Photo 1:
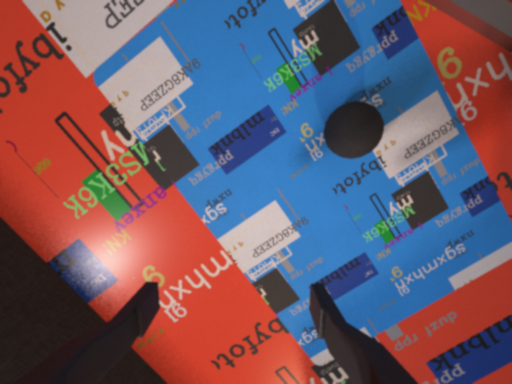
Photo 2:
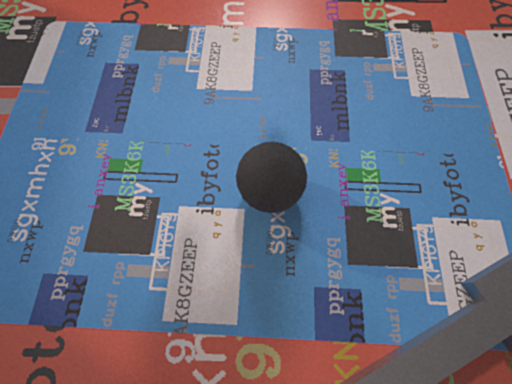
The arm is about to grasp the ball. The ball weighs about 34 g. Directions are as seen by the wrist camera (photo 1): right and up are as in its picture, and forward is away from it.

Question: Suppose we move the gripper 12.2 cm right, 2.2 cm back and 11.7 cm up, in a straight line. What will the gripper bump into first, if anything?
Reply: Nothing

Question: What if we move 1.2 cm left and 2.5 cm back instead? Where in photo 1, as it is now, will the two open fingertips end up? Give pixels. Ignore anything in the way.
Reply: (108, 320) and (296, 322)

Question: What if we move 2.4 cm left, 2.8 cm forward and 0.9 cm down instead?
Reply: (141, 289) and (265, 290)

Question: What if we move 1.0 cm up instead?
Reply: (159, 276) and (309, 277)

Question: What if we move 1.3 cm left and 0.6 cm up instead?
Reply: (135, 283) and (286, 285)

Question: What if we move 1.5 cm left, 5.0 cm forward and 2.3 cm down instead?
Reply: (168, 294) and (275, 295)

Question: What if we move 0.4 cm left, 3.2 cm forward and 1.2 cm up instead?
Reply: (174, 257) and (293, 258)

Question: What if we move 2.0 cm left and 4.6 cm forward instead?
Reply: (159, 267) and (269, 268)

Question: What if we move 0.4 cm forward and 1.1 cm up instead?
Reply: (162, 272) and (307, 274)
